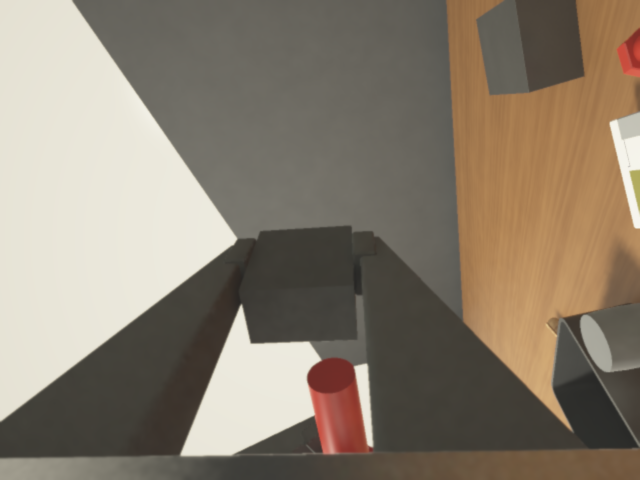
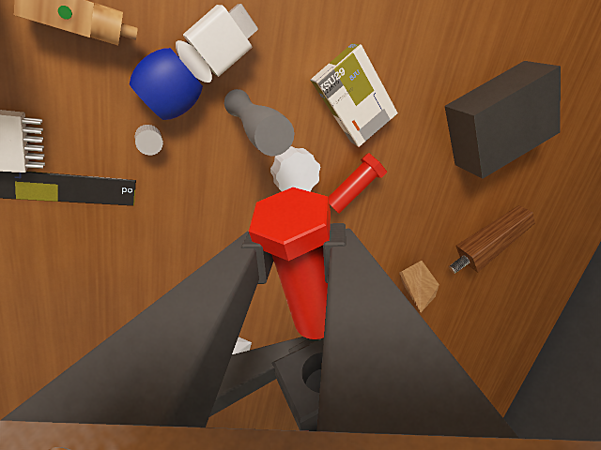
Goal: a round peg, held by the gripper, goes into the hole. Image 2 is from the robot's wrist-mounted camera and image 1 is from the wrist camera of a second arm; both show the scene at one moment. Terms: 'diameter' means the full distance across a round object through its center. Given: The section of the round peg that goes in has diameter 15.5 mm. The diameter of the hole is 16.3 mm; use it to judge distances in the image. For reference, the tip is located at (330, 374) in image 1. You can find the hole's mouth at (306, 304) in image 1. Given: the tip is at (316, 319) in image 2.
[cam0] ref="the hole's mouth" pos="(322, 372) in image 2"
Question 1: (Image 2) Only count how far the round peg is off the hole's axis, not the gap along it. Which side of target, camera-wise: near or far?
Far.
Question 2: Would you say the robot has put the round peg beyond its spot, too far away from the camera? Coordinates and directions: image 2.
Yes
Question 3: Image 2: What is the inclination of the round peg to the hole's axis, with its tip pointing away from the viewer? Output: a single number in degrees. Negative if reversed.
-3
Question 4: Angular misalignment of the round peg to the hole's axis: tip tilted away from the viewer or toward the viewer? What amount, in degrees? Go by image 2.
Toward, 3°
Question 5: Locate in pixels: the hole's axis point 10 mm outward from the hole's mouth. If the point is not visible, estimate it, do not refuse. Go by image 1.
(310, 332)
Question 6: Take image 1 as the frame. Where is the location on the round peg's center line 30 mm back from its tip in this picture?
(344, 441)
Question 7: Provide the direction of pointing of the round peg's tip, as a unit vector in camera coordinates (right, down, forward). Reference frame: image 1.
[-0.16, -0.89, -0.42]
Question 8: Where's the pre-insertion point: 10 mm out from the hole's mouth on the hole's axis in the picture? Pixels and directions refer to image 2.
(321, 359)
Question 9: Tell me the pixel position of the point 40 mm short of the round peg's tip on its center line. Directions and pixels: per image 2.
(294, 235)
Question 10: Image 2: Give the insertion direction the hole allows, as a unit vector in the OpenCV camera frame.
[0.10, 0.72, 0.68]
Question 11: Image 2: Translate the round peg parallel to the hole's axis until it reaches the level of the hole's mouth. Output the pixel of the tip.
(321, 360)
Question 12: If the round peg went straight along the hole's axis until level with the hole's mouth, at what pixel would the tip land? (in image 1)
(322, 300)
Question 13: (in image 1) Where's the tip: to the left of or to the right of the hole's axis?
Right
